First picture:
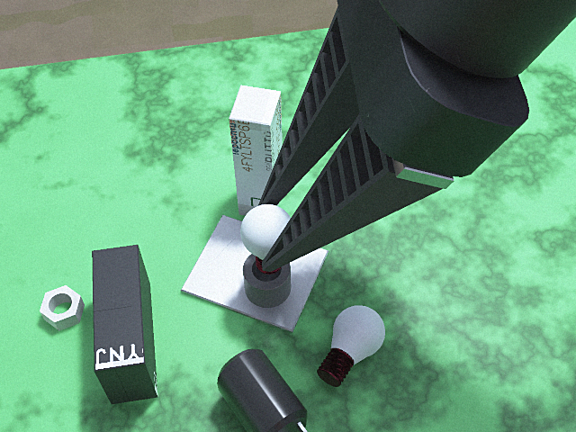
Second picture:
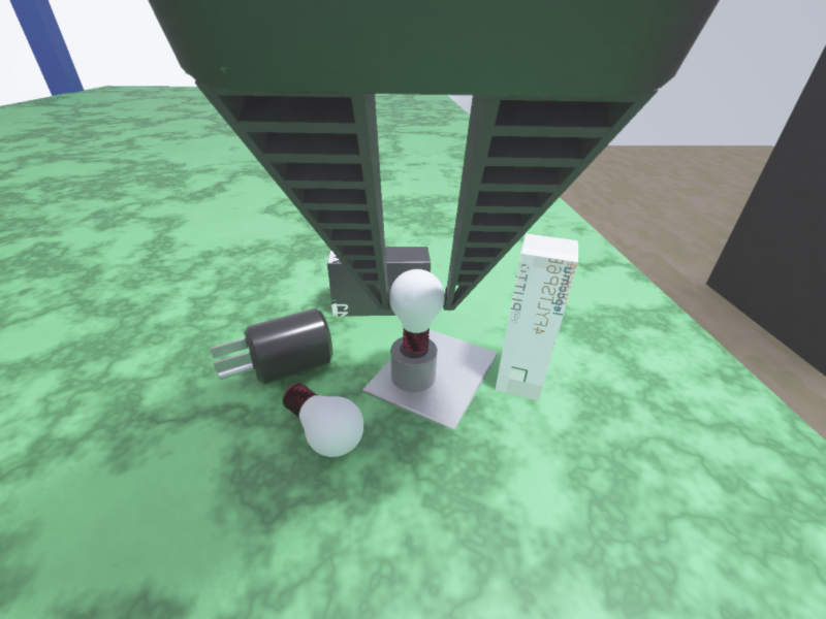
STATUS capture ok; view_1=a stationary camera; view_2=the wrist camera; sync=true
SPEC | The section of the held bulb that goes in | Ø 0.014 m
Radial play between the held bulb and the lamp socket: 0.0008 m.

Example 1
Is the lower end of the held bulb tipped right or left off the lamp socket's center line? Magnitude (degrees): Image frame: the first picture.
0°

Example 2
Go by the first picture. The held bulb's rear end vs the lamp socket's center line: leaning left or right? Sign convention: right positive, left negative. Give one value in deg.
0

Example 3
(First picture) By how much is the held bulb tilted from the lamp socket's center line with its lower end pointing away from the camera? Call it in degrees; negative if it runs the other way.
0

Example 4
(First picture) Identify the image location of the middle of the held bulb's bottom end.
(269, 263)

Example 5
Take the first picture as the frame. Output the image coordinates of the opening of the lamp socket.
(266, 268)

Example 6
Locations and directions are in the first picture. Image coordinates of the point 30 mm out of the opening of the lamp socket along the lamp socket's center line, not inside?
(264, 237)

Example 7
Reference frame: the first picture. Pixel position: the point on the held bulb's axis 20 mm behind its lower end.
(268, 242)

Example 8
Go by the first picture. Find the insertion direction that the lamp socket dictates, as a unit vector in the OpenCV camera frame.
[0.01, 0.58, 0.82]

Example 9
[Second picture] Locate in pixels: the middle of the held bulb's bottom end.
(415, 345)

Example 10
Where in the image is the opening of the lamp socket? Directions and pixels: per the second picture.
(414, 348)

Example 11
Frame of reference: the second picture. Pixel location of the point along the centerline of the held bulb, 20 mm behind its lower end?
(416, 314)

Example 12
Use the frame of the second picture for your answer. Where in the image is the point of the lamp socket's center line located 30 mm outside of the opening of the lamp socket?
(415, 301)

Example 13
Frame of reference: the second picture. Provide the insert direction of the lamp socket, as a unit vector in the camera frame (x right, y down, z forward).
[-0.01, 0.82, 0.57]

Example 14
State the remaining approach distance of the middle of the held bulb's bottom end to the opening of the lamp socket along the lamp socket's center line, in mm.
3.5 mm

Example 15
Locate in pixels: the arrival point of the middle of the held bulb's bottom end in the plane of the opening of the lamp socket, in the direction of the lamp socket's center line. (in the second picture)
(415, 350)

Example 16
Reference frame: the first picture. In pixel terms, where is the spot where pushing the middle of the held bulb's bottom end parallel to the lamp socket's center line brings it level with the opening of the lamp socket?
(269, 267)
